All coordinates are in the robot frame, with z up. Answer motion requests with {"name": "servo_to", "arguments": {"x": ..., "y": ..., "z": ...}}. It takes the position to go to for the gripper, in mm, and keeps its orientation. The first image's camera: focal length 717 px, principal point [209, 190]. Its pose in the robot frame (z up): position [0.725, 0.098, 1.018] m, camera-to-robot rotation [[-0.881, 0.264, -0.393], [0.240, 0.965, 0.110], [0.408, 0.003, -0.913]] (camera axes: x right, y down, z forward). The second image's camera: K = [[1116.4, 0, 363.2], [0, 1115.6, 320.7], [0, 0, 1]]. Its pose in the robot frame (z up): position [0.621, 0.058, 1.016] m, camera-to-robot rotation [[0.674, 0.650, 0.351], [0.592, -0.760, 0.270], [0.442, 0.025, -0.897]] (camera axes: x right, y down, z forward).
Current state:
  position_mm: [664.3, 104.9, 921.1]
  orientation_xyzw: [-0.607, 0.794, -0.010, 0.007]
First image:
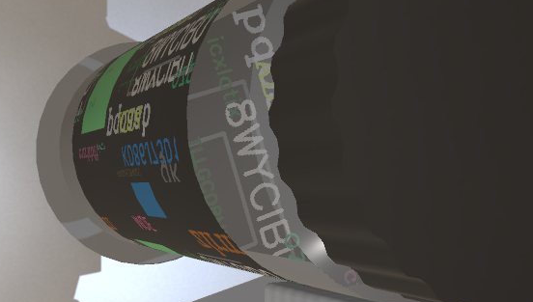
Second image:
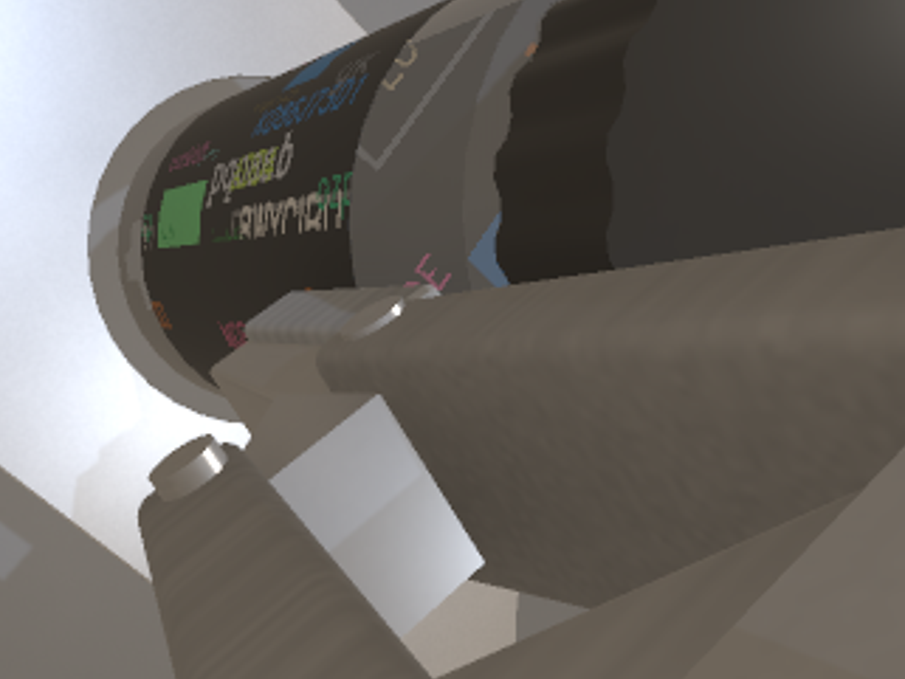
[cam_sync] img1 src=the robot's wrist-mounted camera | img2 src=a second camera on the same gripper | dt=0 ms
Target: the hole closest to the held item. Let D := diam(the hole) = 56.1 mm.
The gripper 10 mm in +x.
{"name": "servo_to", "arguments": {"x": 674.3, "y": 104.9, "z": 921.1}}
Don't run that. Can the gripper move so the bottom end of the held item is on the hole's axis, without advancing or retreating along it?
{"name": "servo_to", "arguments": {"x": 664.8, "y": 105.7, "z": 921.1}}
